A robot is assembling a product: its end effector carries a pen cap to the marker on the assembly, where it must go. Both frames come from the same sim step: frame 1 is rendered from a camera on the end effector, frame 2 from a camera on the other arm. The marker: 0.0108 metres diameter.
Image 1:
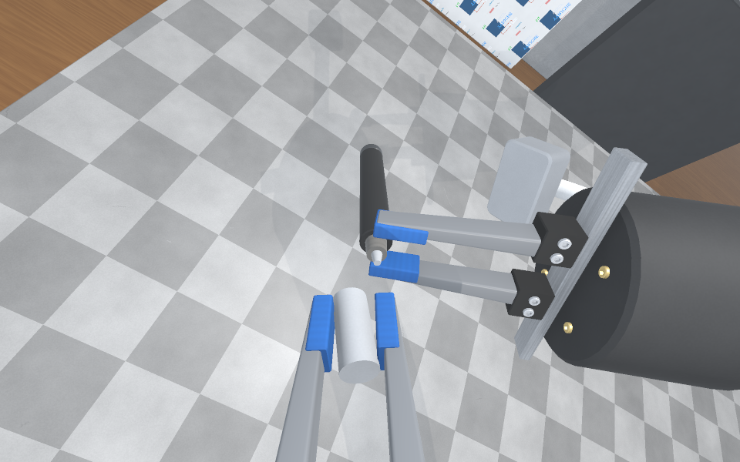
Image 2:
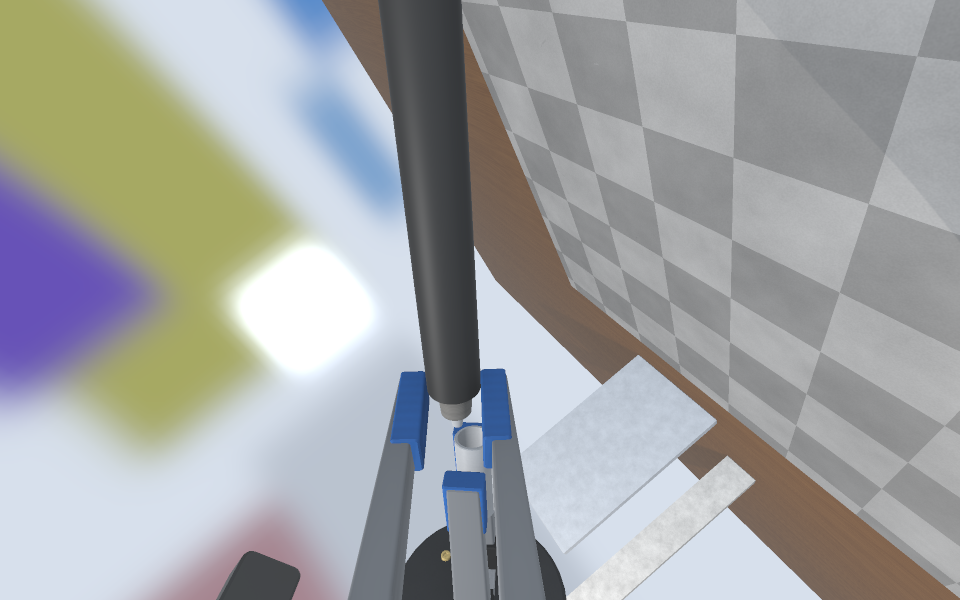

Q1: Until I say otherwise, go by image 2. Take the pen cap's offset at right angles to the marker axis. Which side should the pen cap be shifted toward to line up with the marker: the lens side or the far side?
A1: the lens side

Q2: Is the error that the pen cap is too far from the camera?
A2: Yes

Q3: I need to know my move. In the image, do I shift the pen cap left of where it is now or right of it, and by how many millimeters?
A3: Left of it, 5.0 mm

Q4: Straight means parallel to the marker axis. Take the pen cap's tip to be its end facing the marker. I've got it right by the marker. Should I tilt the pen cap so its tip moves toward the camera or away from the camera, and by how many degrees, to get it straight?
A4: Tip toward the camera, 7.8°

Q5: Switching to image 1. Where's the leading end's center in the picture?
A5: [349, 298]

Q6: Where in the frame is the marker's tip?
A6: [377, 263]

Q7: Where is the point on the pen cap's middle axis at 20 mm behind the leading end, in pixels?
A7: [355, 339]

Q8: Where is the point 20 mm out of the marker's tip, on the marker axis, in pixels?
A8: [379, 295]

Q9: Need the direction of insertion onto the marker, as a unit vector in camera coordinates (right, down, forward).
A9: [-0.02, -0.59, 0.81]

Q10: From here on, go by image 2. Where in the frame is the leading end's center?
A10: [473, 437]

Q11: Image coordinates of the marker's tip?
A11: [457, 423]

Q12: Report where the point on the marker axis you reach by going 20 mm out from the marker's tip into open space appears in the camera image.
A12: [461, 467]

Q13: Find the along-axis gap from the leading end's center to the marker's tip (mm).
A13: 18.4

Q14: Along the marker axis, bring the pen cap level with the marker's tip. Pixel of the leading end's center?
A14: [470, 398]

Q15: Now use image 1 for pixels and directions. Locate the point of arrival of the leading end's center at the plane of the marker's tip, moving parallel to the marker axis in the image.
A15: [350, 268]

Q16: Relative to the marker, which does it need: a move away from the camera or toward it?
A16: toward

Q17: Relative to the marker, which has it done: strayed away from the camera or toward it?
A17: away
